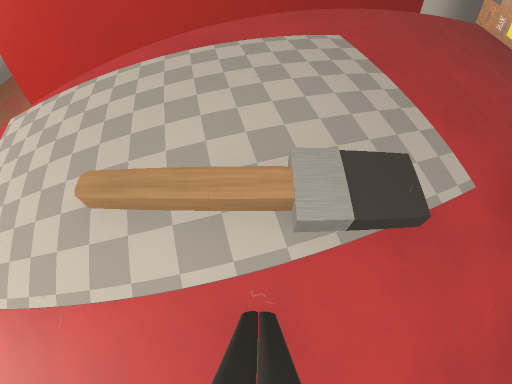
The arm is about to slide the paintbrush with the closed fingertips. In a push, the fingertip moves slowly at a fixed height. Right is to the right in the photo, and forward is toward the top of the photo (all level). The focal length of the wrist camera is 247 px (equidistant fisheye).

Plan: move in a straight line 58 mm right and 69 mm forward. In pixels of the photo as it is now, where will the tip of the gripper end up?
(366, 171)

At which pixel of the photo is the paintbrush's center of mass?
(278, 188)

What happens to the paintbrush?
It slides, and turns counterclockwise by about 15° (seen from above).

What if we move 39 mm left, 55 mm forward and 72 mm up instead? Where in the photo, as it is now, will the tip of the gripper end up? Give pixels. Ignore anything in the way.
(119, 63)
